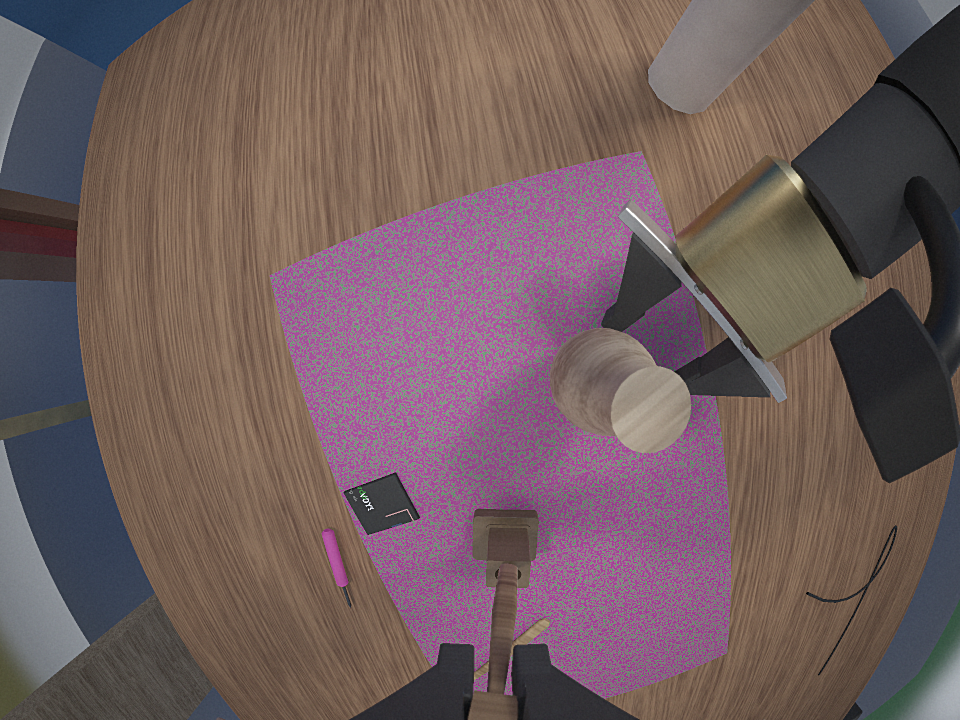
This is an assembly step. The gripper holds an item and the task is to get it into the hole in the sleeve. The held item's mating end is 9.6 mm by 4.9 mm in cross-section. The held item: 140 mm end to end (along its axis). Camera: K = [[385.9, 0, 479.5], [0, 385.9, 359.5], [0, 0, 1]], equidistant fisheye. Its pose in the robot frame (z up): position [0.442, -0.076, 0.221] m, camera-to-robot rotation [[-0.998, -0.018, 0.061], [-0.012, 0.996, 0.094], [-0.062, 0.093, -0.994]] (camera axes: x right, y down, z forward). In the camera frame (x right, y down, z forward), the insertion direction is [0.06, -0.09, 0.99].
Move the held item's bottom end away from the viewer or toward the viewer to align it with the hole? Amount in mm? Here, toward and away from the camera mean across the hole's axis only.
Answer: 6 mm away

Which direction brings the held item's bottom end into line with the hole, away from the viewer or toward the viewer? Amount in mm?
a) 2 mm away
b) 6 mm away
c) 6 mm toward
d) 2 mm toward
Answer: b

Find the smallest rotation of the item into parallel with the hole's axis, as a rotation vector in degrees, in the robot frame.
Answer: [-17, -2, 0]

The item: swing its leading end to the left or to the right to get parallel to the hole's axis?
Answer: left

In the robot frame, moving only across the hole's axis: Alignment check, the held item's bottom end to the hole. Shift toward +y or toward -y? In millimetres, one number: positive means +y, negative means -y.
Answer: 6

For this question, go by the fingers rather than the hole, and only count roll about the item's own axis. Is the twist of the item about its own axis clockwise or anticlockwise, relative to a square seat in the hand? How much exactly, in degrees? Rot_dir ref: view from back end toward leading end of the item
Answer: 7° clockwise

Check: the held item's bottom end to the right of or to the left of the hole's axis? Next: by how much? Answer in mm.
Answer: 0 mm

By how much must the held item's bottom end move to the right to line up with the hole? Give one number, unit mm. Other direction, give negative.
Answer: 0

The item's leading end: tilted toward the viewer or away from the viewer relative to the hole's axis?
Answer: away

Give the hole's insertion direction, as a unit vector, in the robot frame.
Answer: [0.00, 0.00, -1.00]

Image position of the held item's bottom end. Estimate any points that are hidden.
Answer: (508, 566)

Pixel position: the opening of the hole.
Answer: (508, 574)

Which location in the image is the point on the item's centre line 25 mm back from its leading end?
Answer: (507, 582)

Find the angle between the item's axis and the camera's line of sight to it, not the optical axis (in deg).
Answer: 19

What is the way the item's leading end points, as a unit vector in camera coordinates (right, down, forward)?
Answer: [0.10, 0.20, 0.97]

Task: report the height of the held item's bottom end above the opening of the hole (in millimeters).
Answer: 1

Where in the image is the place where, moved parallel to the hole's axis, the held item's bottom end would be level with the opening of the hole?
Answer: (508, 565)

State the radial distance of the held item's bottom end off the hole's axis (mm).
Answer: 6
